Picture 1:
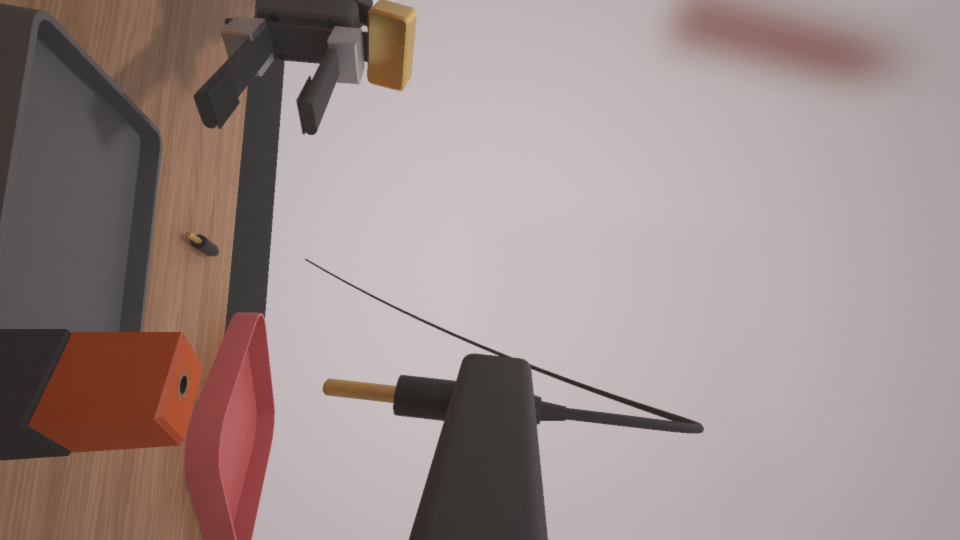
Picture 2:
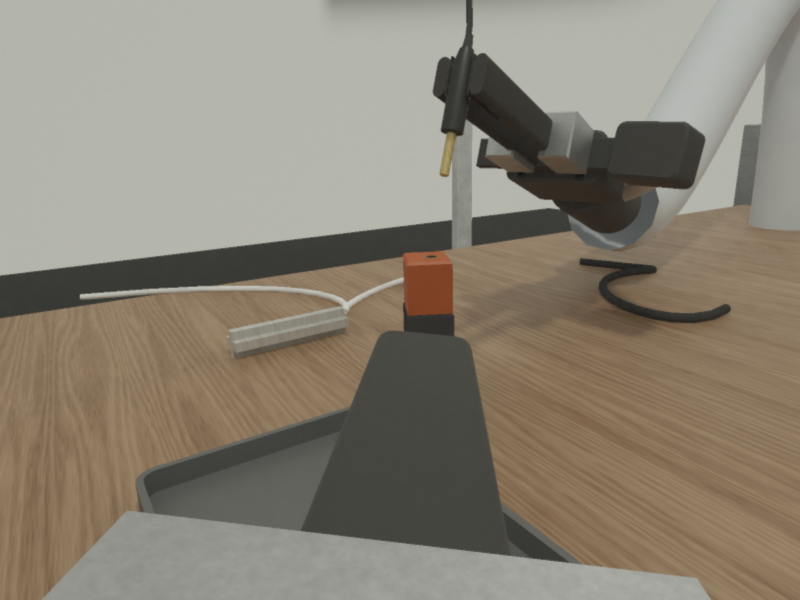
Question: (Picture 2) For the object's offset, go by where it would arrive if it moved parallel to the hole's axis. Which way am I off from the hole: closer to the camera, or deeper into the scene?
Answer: Deeper into the scene.
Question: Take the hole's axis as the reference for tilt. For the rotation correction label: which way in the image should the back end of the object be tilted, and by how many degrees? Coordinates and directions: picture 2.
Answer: Left, 11°
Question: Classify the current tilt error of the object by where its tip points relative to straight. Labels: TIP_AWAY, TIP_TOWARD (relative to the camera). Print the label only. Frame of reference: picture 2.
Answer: TIP_TOWARD
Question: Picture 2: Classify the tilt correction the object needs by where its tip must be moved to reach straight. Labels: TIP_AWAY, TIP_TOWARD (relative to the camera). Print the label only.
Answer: TIP_AWAY
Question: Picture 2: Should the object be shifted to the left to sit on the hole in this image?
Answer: Yes
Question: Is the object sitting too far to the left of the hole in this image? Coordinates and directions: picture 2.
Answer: No
